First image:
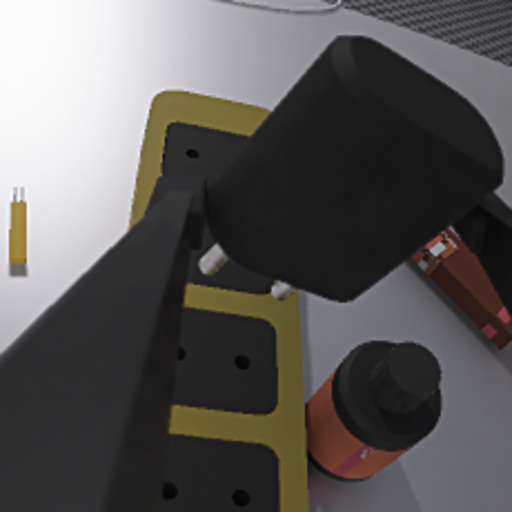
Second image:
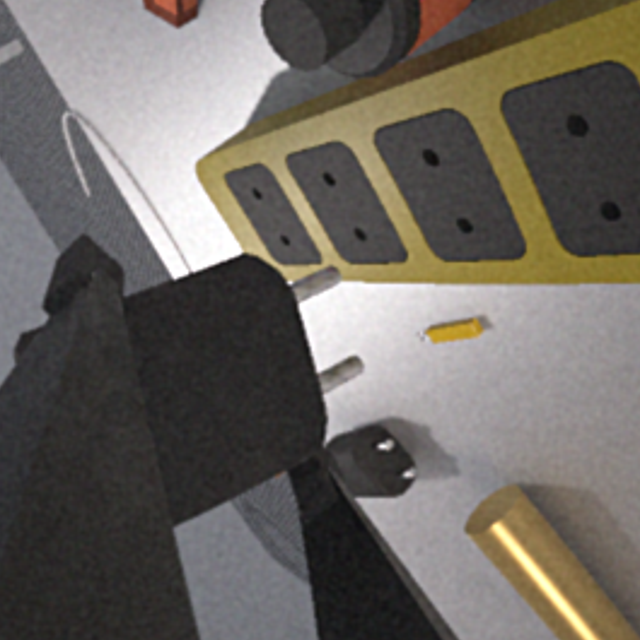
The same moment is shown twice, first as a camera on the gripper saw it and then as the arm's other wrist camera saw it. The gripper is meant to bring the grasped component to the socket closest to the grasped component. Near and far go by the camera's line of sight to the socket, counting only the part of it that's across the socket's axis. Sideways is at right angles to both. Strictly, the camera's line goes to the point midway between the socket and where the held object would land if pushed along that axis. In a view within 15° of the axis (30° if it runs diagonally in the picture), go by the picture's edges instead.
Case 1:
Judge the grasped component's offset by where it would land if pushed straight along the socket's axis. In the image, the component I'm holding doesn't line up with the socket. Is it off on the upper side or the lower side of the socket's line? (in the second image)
lower

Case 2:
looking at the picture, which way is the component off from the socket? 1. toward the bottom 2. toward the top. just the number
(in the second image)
1

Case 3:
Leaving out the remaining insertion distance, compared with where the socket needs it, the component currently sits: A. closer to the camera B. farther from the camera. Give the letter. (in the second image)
A

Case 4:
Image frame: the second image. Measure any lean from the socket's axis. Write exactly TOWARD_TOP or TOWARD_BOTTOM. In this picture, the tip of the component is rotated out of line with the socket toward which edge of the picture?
TOWARD_BOTTOM

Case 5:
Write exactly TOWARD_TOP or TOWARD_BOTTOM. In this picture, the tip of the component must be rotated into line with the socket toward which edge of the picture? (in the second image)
TOWARD_TOP

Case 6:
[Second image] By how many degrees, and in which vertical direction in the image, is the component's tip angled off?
14° down
